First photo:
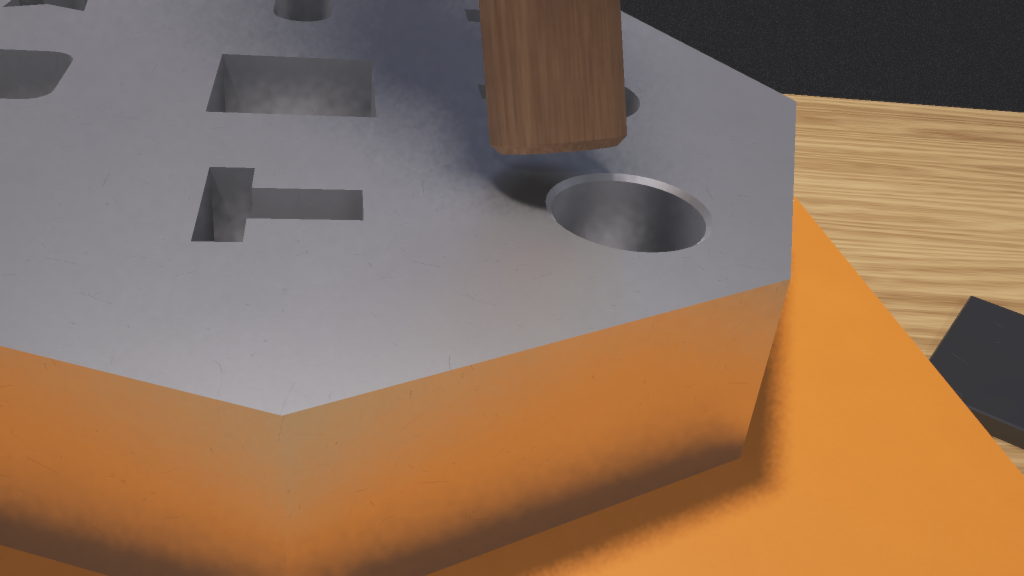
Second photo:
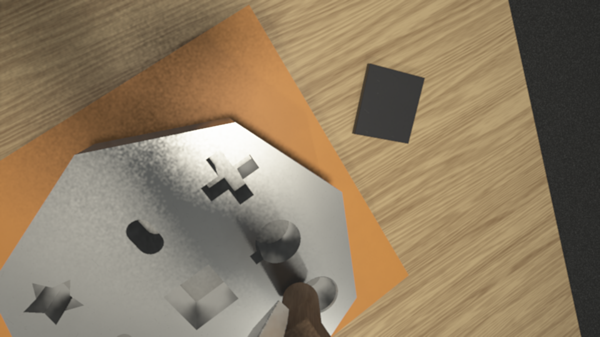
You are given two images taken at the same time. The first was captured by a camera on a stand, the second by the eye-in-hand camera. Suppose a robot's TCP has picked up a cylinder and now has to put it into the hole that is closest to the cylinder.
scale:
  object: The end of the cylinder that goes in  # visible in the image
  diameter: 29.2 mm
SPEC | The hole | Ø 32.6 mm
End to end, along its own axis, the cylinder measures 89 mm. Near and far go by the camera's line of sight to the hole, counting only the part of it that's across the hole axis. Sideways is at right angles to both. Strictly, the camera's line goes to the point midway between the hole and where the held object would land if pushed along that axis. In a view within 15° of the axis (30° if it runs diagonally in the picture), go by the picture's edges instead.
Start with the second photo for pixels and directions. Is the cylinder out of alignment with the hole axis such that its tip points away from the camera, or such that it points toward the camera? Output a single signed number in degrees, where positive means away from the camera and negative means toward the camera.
21.4
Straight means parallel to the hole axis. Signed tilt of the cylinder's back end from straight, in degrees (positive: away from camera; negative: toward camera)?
-21.4°
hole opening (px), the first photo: (629, 210)
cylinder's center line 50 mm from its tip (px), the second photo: (299, 327)
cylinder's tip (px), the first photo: (558, 149)
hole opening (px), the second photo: (318, 295)
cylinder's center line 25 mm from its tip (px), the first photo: (551, 28)
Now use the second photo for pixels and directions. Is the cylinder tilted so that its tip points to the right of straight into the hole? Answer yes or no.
yes
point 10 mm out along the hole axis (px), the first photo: (637, 166)
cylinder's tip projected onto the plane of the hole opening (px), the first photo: (554, 179)
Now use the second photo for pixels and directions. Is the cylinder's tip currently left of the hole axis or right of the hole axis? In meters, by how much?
left, 0.0149 m
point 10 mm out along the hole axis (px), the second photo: (323, 302)
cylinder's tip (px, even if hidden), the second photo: (300, 299)
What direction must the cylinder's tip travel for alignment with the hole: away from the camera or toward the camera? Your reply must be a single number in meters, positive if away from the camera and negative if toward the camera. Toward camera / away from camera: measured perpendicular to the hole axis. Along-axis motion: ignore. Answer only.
0.0117
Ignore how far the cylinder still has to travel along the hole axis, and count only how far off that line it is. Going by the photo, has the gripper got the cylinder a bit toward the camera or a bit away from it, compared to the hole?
A bit toward the camera, 11.7 mm.
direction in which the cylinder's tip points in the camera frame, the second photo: [0.01, 0.03, 1.00]
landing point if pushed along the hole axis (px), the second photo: (297, 294)
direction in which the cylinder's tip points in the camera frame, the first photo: [0.07, 0.98, 0.19]
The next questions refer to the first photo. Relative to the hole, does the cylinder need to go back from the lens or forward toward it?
Forward toward the lens, 9.2 mm.
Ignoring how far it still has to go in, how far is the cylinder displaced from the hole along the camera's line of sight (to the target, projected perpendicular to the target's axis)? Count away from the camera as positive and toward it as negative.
+9.2 mm
